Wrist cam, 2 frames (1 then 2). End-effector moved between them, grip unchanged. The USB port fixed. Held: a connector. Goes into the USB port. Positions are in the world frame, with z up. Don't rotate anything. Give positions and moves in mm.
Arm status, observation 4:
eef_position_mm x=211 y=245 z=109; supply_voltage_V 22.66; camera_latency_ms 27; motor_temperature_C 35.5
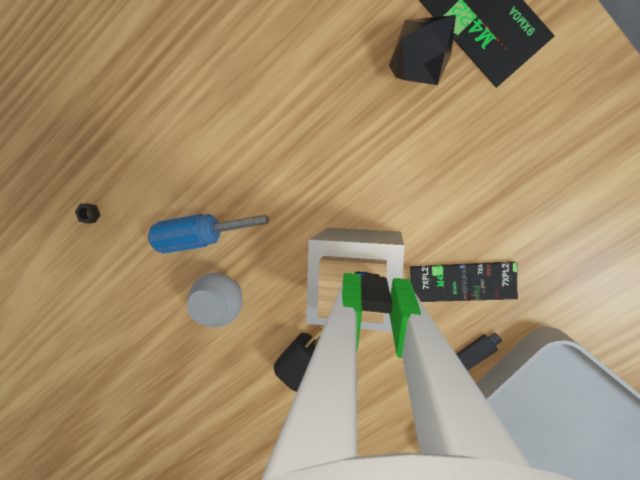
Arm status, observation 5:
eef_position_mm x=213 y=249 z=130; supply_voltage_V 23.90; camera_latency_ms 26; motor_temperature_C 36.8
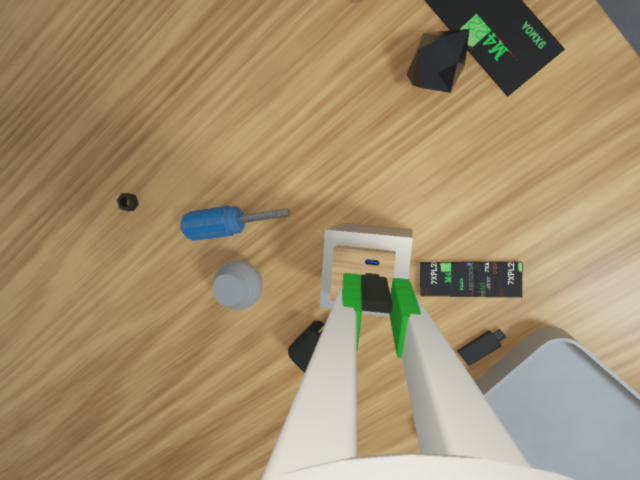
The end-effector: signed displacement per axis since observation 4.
x=2 y=4 z=21
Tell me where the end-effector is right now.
x=213 y=249 z=130
